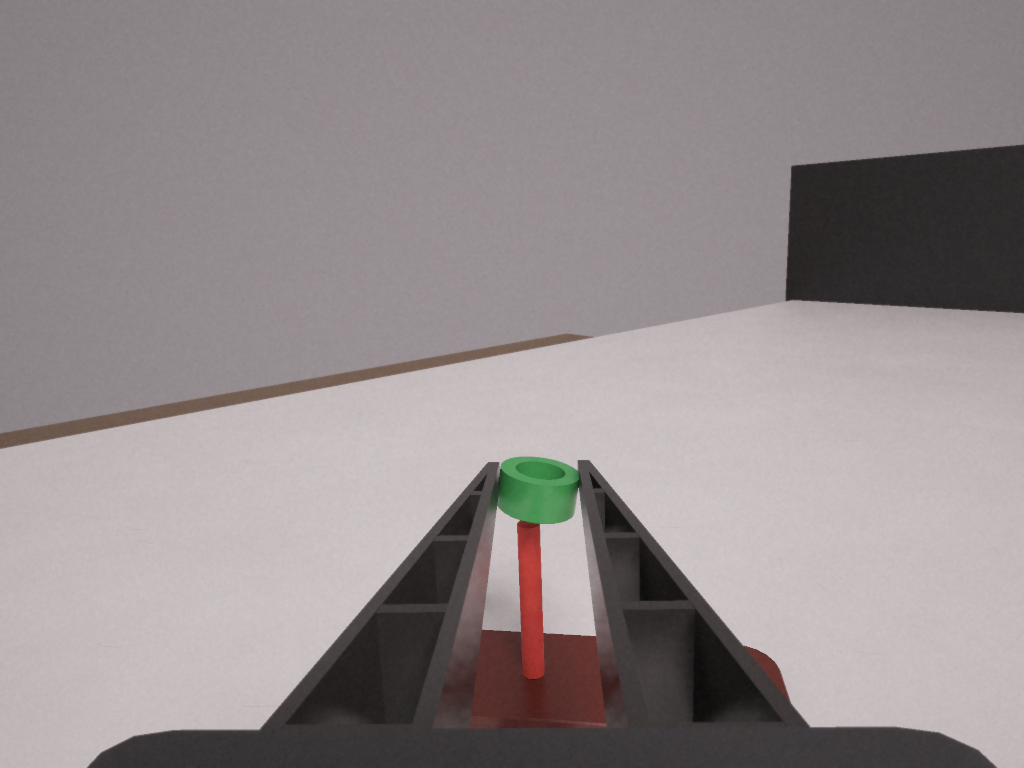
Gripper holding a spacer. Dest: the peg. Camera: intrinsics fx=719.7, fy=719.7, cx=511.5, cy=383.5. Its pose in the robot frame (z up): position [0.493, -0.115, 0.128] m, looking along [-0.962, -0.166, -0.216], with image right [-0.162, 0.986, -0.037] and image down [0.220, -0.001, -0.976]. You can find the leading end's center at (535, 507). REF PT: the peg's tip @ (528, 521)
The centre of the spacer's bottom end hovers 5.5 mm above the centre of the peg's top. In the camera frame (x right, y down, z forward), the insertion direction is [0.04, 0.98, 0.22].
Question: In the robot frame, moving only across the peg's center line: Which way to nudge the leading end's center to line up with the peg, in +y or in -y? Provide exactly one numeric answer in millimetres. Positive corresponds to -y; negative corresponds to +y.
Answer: 2.5
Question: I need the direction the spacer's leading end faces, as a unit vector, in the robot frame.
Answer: [0.01, -0.16, -0.99]
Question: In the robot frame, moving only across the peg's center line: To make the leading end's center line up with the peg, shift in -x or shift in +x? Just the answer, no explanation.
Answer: -x
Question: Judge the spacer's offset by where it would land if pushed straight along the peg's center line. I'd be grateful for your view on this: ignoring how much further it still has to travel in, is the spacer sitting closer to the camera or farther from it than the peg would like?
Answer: closer
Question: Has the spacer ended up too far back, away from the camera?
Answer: No
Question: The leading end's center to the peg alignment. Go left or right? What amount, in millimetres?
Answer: 1.9 mm left
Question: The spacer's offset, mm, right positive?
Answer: 1.9 mm
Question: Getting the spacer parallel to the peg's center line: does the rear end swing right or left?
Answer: left
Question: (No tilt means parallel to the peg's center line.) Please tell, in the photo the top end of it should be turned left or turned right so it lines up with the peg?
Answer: left
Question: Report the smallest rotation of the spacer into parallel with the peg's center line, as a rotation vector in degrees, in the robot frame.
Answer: [9, 1, 0]
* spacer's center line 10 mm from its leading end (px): (540, 471)
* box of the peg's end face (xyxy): [519, 517, 537, 524]
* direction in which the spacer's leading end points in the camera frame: [-0.12, 0.97, 0.23]
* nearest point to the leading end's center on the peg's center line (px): (527, 501)
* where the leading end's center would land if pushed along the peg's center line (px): (535, 527)
